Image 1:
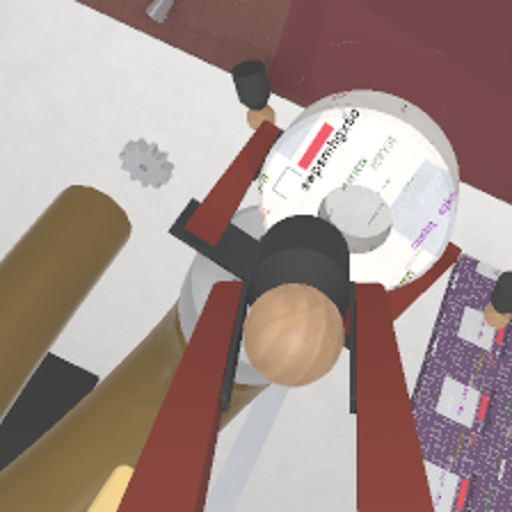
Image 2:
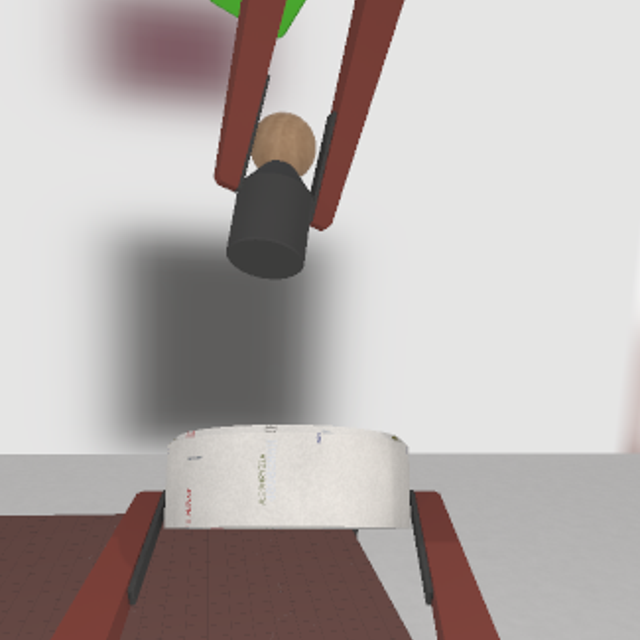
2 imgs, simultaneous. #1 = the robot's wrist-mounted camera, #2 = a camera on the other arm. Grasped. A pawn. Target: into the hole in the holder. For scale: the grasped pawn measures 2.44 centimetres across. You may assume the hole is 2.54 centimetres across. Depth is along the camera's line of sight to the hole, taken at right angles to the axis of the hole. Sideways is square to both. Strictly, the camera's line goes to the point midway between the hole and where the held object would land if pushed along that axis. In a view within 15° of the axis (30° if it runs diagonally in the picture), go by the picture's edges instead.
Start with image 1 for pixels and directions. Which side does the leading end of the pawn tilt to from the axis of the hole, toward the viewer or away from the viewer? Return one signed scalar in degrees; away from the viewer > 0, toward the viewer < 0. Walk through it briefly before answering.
If it were straight, the pawn would be seen about 30° from end-on
It's seen about 23° from end-on
Its rear end leans 30 - 23 = 7° toward the viewer, so its leading end points away from the viewer
Answer: 7
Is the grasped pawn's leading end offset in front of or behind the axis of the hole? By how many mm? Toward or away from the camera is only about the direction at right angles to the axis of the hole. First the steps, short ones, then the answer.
Image 1: leading end at (304, 256), hole at (354, 219)
Image 2: leading end at (265, 260), hole at (297, 440)
Let g be the gap along the axis, d the offset away from image 1's camera, and s the offset to the right in image 1
s ≈ -9.1 mm
In image 1 it looks 14.2 mm out along the axis: 0.43 g + 0.9 d + 0.03 s = 14.2
In image 2 it looks 55.3 mm out along the axis: 0.99 g + 0.13 d - 0.02 s = 55.3
Solving: g = 57.1 mm, d = -11.2 mm
Answer: in front, 11.2 mm
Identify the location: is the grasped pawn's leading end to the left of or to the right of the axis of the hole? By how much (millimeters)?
left, 9.1 mm
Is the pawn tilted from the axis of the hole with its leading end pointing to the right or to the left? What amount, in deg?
left, 8°
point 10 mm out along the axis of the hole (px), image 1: (349, 232)
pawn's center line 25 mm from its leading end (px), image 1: (298, 298)
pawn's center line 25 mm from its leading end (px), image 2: (276, 192)
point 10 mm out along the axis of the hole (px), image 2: (297, 404)
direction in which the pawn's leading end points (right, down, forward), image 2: [-0.11, 0.93, -0.34]
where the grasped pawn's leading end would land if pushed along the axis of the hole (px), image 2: (261, 444)
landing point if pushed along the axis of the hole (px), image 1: (342, 180)
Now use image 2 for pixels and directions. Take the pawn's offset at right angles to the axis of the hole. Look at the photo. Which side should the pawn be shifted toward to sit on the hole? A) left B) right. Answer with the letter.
B
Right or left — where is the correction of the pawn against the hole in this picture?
Right
